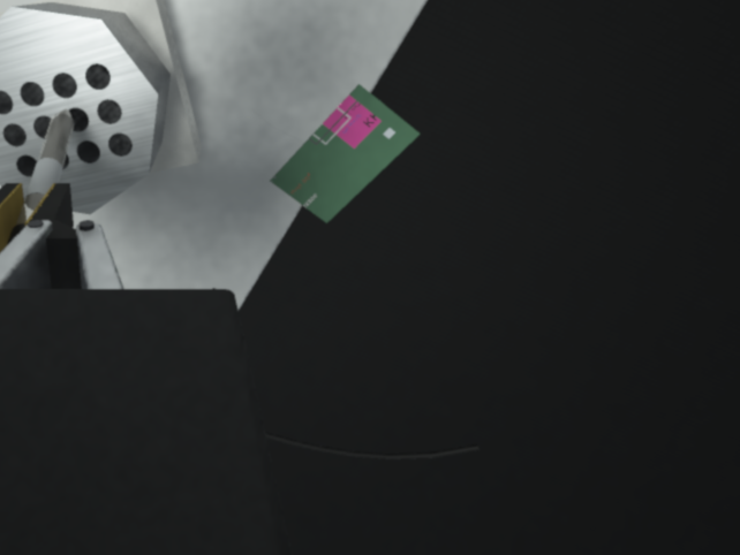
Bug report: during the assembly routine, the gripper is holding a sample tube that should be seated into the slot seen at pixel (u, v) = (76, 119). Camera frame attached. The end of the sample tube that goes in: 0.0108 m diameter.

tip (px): x=66, y=111
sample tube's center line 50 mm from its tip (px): x=45, y=180
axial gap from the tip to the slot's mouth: 5 mm
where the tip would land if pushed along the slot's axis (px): x=69, y=108
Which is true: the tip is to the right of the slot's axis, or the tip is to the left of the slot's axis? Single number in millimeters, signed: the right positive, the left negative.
-4
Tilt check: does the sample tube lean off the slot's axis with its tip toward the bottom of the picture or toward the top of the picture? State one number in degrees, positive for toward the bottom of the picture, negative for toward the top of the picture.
-19
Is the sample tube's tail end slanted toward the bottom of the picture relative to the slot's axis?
yes
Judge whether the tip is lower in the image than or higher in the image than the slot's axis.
higher
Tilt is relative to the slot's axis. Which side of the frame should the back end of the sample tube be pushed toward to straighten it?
Left
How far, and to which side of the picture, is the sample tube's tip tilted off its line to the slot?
6° to the left
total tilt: 20 degrees
